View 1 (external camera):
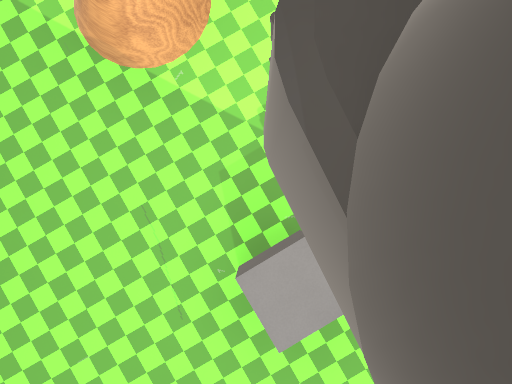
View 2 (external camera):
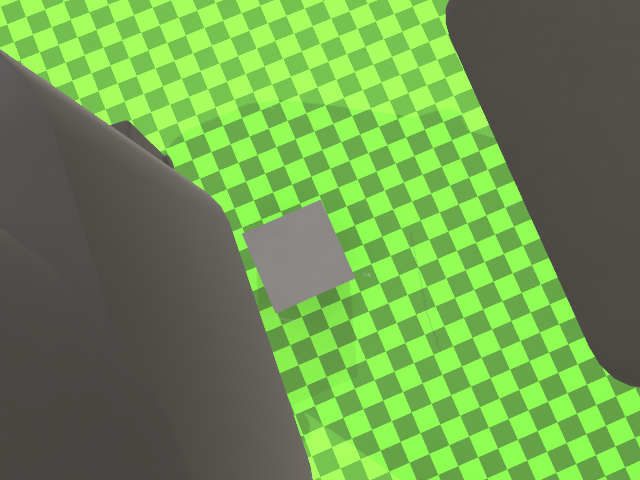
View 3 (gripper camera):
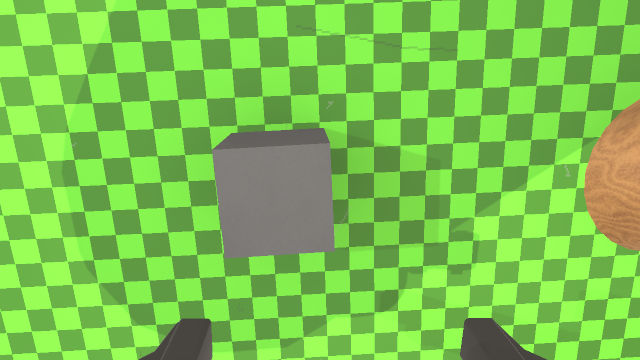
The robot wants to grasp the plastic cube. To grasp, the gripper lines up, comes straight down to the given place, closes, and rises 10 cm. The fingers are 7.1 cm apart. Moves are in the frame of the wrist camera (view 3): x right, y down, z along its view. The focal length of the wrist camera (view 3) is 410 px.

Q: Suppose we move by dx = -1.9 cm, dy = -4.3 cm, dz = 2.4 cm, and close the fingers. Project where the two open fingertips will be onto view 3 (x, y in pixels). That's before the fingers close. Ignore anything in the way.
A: (176, 183) and (384, 186)

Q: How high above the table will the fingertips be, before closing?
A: 1.7 cm

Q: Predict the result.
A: It's held firmly, and lifts cleanly.
